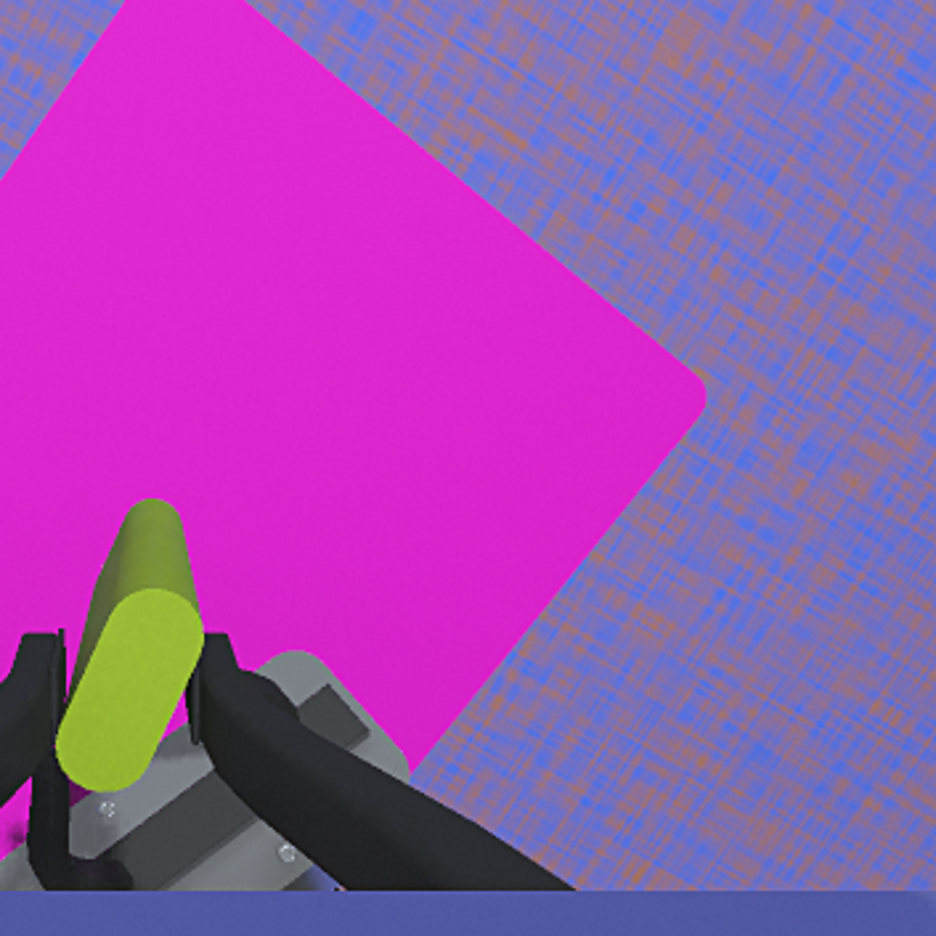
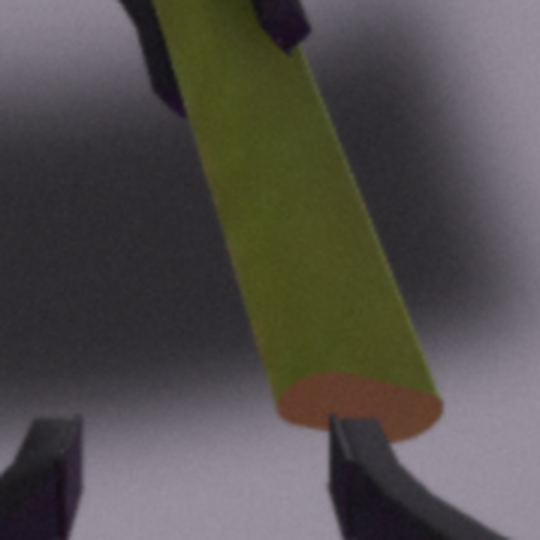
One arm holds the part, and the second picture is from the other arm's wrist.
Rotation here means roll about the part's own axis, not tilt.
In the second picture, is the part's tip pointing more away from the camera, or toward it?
toward
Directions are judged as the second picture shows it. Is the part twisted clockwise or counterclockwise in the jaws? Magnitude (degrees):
23.9° counterclockwise
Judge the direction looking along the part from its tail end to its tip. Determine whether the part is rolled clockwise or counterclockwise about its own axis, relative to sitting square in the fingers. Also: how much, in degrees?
23.9° clockwise
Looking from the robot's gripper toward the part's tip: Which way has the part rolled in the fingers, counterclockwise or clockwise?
clockwise
